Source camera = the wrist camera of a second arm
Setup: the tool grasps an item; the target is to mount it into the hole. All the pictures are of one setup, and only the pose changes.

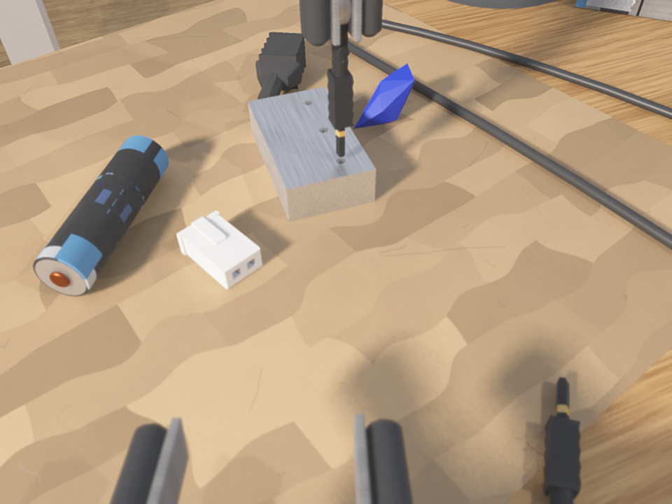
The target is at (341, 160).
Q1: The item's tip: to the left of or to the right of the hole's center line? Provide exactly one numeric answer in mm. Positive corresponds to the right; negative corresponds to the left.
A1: 0

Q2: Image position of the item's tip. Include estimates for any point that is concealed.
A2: (341, 155)

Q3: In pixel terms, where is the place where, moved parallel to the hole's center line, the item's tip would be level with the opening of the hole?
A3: (341, 160)

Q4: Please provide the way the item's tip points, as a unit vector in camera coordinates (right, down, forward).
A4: [0.02, 0.69, 0.72]

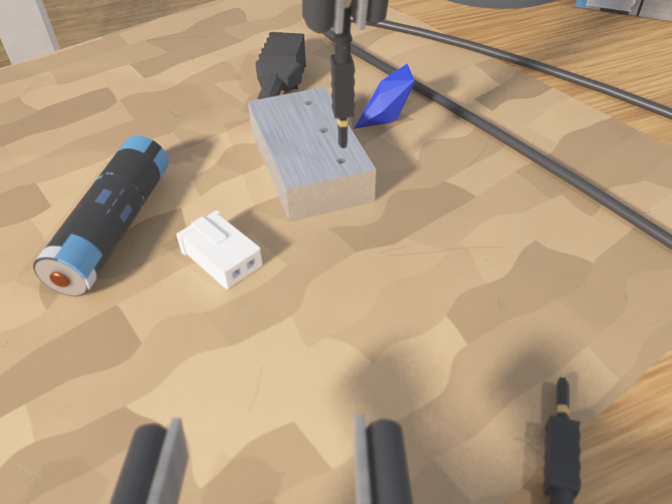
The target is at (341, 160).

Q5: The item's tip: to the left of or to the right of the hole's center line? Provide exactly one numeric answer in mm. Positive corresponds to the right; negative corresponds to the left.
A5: 1

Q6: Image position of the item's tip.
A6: (343, 146)

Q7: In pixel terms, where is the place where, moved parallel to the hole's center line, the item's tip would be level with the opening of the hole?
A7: (343, 166)

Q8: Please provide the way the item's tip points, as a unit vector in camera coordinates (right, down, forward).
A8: [0.01, 0.70, 0.72]

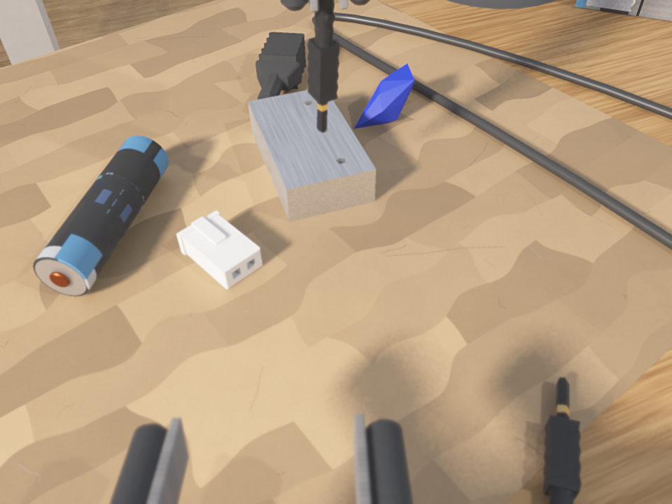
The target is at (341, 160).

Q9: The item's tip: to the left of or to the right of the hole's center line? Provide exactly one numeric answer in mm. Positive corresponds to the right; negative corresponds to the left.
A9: -6

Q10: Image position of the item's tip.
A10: (322, 130)

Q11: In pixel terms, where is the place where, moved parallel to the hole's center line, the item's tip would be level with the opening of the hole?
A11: (323, 172)

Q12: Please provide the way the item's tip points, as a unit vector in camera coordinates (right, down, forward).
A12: [-0.03, 0.62, 0.78]

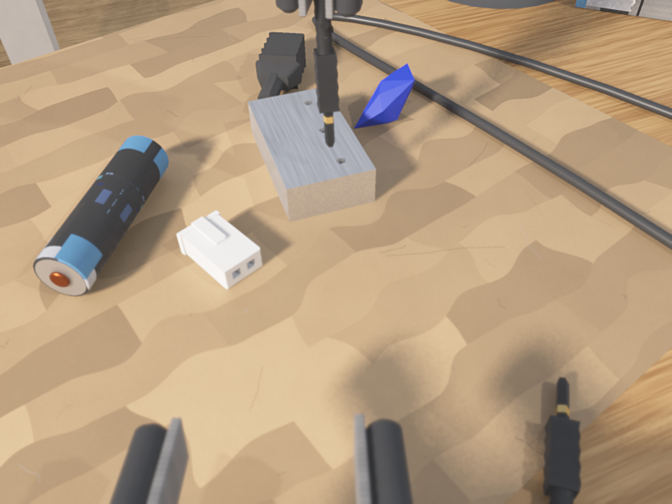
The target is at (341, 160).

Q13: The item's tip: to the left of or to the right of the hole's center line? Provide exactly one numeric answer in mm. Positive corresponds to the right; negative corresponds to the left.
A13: -4

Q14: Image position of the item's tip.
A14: (330, 145)

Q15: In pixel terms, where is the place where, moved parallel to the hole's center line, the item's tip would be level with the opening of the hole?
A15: (331, 170)

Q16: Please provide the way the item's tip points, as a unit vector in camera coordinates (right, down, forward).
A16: [0.05, 0.78, 0.63]

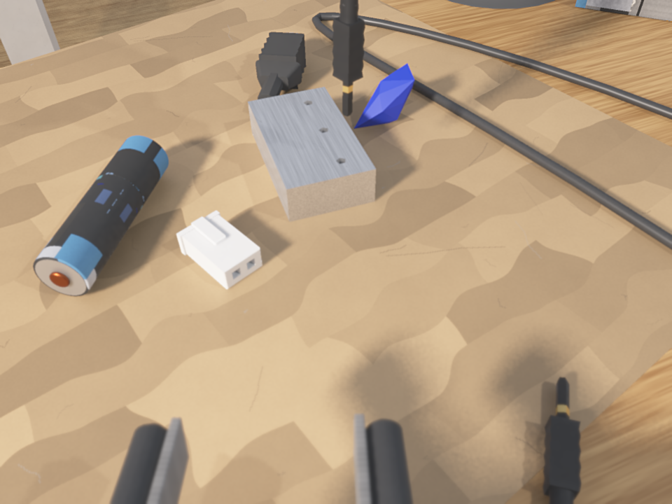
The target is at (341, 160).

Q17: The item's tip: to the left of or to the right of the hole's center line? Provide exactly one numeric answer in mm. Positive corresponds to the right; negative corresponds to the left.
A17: 2

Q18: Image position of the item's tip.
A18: (347, 114)

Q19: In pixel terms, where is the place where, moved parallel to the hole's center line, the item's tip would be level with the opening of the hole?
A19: (347, 161)

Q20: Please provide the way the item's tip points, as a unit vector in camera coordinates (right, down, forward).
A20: [0.00, 0.70, 0.71]

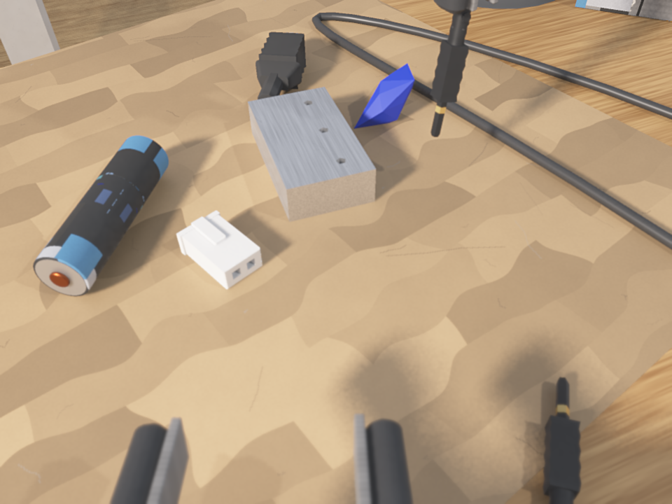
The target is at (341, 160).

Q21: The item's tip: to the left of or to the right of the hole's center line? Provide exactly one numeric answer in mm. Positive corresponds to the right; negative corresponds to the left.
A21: 33

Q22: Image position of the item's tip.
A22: (434, 135)

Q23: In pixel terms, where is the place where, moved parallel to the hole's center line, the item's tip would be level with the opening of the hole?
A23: (432, 153)

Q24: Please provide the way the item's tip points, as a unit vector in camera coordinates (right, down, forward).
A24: [-0.11, 0.80, 0.59]

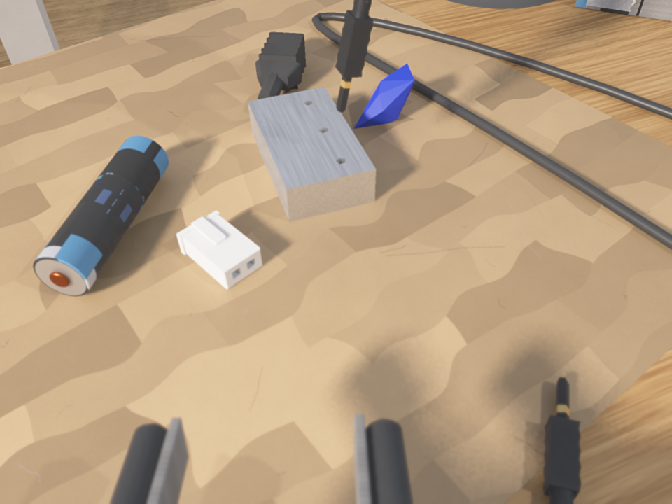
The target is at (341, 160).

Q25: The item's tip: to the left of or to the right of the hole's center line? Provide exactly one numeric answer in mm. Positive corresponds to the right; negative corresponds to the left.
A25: 0

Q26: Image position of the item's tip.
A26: (340, 110)

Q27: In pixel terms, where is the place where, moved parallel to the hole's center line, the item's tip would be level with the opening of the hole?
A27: (341, 156)

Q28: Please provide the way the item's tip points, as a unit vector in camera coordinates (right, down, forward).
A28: [-0.18, 0.74, 0.65]
